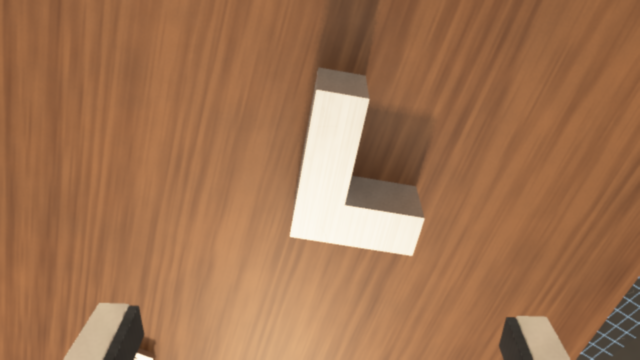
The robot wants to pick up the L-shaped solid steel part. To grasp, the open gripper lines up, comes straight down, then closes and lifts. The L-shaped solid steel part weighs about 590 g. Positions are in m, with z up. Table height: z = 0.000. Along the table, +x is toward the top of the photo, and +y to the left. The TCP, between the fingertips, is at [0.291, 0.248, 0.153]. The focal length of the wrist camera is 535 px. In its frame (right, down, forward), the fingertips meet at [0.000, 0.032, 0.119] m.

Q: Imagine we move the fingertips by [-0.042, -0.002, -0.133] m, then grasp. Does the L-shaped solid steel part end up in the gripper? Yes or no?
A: Yes

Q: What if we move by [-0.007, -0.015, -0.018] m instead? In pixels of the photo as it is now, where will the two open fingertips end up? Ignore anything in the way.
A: [225, 289] and [535, 298]

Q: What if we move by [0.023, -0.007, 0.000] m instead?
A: [160, 236] and [557, 248]

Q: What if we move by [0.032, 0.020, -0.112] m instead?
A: [167, 41] and [380, 46]

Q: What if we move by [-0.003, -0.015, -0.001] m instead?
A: [211, 327] and [564, 338]

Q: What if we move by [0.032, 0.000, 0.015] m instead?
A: [84, 245] and [557, 259]

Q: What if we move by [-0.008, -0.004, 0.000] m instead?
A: [165, 344] and [514, 355]
